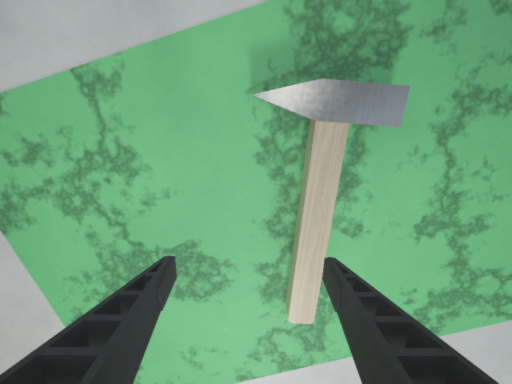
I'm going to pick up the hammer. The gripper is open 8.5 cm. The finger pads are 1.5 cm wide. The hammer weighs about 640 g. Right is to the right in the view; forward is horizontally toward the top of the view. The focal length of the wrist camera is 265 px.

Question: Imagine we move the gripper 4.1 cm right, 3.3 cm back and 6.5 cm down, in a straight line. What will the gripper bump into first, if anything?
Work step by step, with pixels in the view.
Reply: Path of the gripper's tip: (250, 267) to (299, 256)
Height above the table: 9.8 cm to 3.3 cm
Nothing is in the way.
Answer: Nothing

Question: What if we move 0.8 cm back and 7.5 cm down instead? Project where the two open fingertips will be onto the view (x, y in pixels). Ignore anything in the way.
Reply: (201, 223) and (300, 224)

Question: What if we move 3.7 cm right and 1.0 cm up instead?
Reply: (240, 277) and (395, 278)

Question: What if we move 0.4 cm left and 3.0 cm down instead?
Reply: (183, 240) and (306, 242)

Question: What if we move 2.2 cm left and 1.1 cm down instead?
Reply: (145, 256) and (283, 257)

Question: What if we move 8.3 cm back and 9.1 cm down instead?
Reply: (208, 285) and (293, 286)

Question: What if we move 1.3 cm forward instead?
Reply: (174, 246) and (324, 248)

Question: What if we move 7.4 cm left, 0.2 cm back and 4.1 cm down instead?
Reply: (88, 236) and (206, 238)

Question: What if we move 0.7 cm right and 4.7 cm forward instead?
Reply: (181, 189) and (343, 191)
